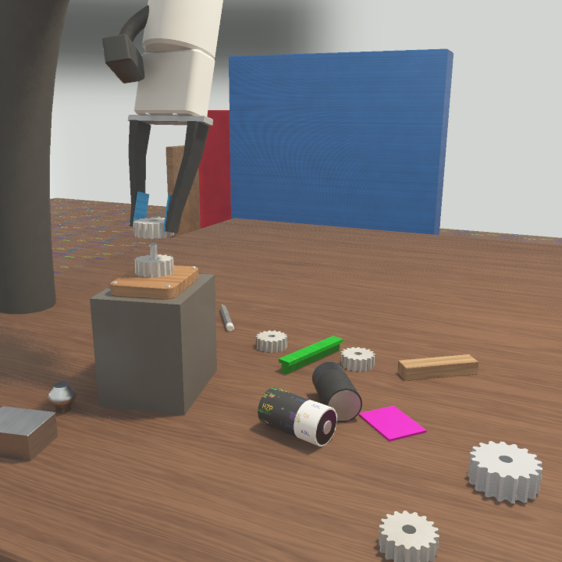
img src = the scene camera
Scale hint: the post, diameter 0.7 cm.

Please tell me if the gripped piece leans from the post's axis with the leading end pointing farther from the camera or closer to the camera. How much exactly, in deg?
0.0 degrees
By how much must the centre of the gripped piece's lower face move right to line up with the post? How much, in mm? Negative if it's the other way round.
-1.2
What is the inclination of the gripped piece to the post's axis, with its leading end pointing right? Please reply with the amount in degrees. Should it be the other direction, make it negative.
0.0
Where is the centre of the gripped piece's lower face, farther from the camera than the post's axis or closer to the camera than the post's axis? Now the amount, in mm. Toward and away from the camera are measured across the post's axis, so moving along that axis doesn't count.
Can't tell exactly from this view: somewhere between 16.0 mm closer and 4.0 mm farther. A closer look or another angle would help.
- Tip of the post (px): [153, 243]
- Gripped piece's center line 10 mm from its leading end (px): [153, 224]
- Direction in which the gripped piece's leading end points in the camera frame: [-0.01, 0.96, 0.27]
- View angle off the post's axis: 78.2 degrees
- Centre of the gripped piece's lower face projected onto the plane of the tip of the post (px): [154, 243]
